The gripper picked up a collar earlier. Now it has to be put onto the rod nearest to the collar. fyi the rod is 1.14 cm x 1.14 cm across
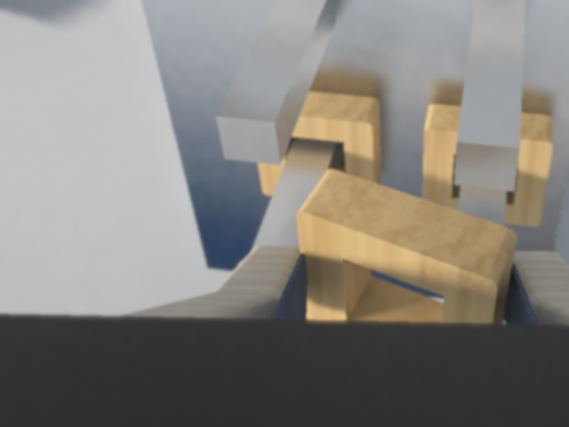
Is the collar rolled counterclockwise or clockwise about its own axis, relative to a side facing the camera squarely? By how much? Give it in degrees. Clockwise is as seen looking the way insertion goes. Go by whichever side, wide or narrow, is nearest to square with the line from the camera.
Counterclockwise, 15°

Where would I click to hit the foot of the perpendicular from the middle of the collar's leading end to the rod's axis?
(478, 256)

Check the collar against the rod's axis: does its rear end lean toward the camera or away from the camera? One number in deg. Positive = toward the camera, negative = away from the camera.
0

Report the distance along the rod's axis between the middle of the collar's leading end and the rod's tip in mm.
20.2 mm

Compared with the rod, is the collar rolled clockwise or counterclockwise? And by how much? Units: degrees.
Clockwise, 1°

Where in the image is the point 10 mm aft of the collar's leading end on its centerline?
(391, 309)

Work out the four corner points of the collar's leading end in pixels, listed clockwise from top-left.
(326, 165), (518, 229), (499, 351), (334, 287)

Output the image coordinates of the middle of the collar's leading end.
(416, 261)

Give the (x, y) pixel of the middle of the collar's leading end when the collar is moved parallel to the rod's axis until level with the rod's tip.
(430, 173)

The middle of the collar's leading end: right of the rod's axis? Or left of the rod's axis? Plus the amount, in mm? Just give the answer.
Left, 10.1 mm

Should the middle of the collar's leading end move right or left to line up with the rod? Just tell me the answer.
Right

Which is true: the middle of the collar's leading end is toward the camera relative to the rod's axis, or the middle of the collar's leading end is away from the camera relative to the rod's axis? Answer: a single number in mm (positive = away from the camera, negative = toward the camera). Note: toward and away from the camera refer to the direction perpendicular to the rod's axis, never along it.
3.8

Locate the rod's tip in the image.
(485, 167)

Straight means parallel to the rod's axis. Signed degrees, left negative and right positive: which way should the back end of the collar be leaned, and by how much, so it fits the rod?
+15°

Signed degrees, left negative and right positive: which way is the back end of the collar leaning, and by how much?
-15°

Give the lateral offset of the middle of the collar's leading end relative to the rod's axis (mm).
10.8 mm
